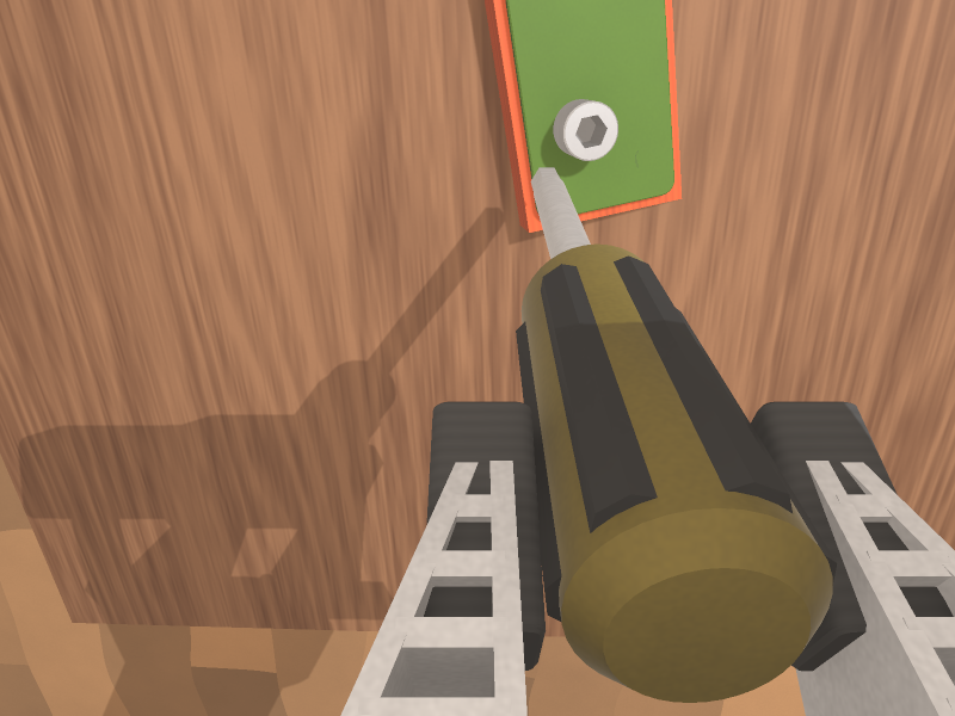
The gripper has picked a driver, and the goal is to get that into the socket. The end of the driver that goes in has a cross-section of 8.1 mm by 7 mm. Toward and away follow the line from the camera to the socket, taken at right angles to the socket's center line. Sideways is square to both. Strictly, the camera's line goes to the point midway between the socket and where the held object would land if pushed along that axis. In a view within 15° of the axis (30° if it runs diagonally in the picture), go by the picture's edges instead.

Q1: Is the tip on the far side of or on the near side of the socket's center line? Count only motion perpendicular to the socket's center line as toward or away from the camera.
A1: Near side
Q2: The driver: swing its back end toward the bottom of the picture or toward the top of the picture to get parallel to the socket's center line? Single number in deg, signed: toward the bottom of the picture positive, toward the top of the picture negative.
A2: -8.5
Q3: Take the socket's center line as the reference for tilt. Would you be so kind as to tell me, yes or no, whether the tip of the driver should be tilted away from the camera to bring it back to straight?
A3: No
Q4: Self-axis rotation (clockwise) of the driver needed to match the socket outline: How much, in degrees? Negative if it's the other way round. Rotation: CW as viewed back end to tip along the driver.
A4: -10.2
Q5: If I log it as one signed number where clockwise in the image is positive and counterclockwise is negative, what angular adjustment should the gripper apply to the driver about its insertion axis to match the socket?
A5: -10.2°
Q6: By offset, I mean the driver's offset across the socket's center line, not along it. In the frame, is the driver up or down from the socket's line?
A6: It's down from the line in the frame.
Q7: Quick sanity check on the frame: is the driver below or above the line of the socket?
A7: Below
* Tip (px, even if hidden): (546, 180)
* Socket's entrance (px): (591, 131)
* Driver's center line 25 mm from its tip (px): (555, 209)
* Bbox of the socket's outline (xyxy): [576, 115, 606, 147]
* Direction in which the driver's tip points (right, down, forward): [0.00, -0.49, 0.87]
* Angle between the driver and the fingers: 20.1°
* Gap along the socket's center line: 1.9 mm
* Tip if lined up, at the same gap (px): (593, 132)
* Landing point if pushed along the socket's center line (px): (544, 179)
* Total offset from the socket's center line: 17.0 mm
